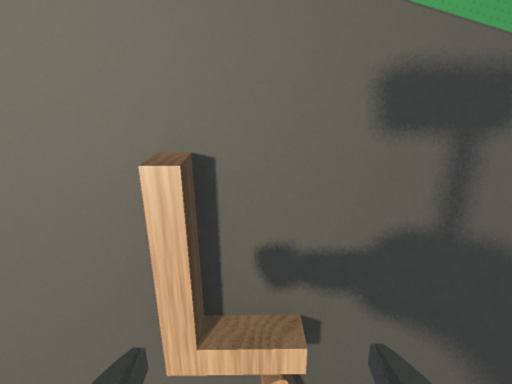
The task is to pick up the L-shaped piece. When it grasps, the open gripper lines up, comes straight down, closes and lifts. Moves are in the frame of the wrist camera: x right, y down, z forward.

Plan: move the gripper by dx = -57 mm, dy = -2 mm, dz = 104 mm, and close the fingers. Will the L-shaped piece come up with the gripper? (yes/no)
yes

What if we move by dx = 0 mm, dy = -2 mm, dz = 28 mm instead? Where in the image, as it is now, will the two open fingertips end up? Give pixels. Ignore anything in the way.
(166, 324) and (349, 321)
